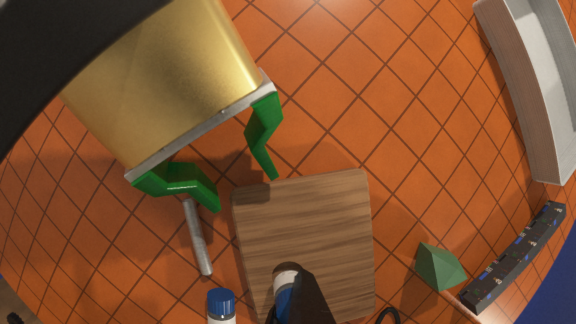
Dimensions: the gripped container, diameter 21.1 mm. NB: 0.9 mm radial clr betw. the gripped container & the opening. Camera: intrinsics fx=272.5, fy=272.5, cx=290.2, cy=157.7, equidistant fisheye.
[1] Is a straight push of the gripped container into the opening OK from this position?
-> Yes. It's lined up and straight, so guide it straight in.
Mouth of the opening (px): (288, 275)
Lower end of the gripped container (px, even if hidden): (289, 282)
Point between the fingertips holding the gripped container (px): (290, 291)
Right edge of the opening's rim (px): (304, 272)
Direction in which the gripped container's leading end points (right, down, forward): [-0.09, -0.06, 0.99]
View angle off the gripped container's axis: 30°
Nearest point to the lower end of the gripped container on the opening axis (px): (289, 282)
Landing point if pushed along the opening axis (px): (288, 275)
